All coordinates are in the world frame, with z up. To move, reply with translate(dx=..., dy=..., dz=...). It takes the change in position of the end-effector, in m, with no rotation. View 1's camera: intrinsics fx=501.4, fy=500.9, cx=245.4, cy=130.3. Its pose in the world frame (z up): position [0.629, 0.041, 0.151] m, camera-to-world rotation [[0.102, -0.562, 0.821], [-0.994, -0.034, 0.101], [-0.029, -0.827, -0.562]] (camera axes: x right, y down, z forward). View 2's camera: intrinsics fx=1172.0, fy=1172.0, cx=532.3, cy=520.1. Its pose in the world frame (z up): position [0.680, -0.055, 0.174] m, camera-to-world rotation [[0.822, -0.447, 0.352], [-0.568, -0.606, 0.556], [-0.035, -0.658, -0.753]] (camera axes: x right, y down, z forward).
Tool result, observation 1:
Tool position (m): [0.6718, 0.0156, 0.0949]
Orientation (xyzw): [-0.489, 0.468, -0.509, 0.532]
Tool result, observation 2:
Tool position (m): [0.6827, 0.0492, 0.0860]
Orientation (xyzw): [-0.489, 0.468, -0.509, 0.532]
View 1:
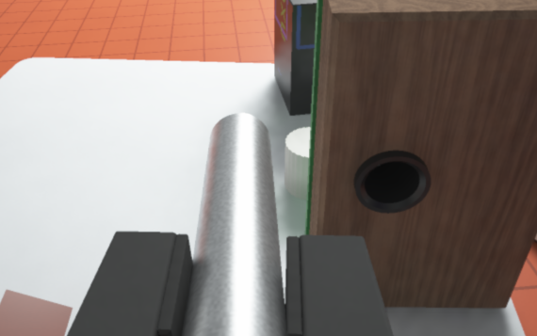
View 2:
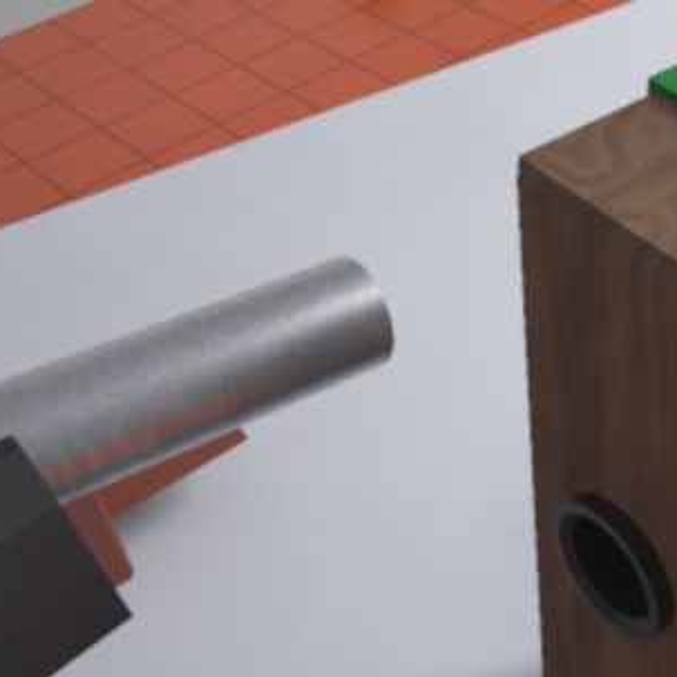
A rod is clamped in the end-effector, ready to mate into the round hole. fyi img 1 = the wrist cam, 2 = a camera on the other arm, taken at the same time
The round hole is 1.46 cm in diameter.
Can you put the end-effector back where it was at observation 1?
translate(dx=-0.0109, dy=-0.0336, dz=0.0089)
